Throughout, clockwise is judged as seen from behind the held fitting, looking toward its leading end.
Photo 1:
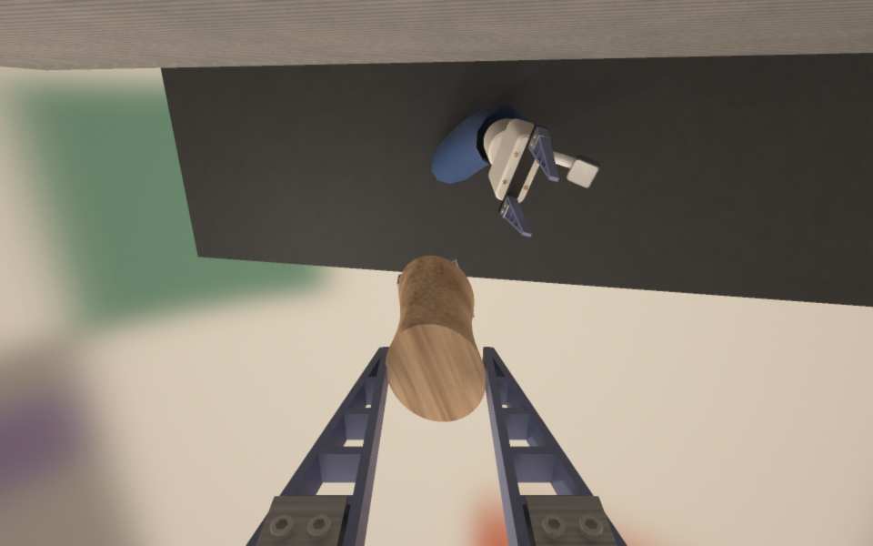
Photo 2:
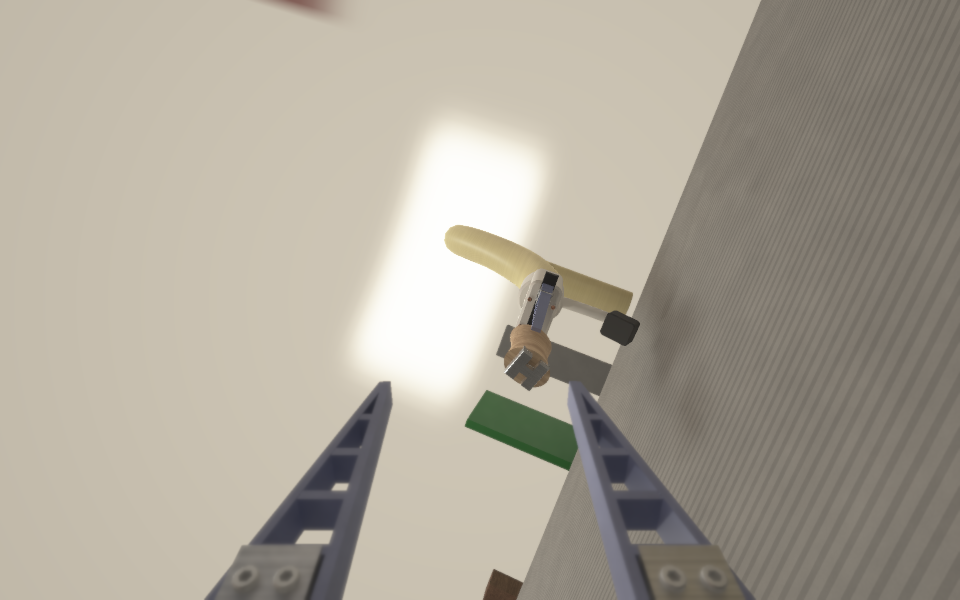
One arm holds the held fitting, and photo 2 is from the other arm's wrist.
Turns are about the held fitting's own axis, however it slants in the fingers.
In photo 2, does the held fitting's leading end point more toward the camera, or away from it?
toward
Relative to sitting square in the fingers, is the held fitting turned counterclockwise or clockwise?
counterclockwise
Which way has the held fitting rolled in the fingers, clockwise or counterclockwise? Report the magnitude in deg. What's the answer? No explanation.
counterclockwise, 19.0°
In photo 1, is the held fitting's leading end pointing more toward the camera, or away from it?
away
